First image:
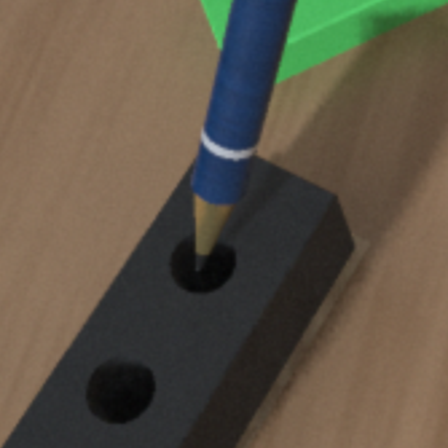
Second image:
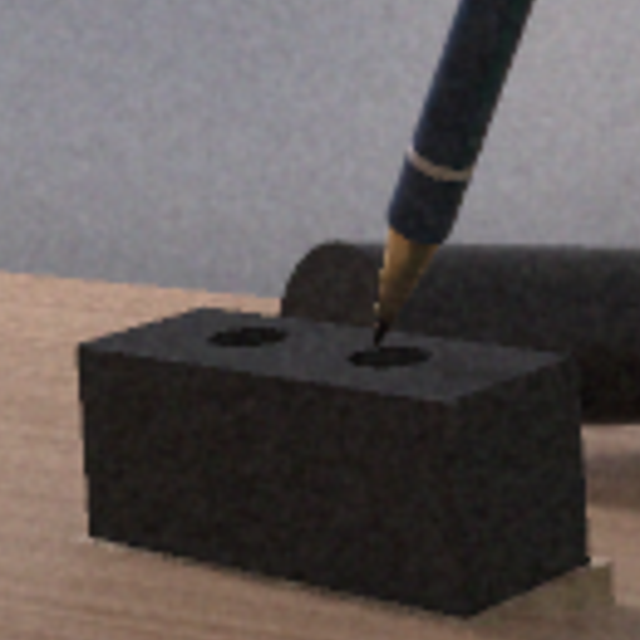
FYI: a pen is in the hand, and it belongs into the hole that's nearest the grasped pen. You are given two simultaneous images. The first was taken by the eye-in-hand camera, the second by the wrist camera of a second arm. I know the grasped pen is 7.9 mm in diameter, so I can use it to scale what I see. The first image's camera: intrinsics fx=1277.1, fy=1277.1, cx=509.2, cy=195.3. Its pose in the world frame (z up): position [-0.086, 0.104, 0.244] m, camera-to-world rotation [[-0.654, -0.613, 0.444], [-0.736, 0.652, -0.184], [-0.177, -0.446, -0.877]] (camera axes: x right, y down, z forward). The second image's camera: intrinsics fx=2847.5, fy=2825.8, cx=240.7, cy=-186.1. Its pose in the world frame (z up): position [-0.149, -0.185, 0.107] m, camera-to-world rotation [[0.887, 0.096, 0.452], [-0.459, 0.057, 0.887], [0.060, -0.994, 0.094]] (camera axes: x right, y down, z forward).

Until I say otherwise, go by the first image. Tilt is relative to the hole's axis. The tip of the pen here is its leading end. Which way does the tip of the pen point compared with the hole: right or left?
Left
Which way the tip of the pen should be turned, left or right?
It should be turned to the right.
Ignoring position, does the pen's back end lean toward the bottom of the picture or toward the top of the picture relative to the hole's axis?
Up
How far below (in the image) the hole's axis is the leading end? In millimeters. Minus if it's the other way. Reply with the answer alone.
2
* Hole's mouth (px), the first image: (203, 262)
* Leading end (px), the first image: (198, 269)
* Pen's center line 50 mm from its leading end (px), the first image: (261, 12)
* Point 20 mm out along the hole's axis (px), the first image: (169, 215)
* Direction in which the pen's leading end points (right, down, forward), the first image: [-0.32, 0.69, 0.65]
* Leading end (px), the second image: (375, 344)
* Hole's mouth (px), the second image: (390, 357)
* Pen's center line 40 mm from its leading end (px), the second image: (471, 72)
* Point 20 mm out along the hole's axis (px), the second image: (379, 190)
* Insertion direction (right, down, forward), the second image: [0.06, 1.00, 0.04]
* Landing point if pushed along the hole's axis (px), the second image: (376, 356)
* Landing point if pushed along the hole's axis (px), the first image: (200, 272)
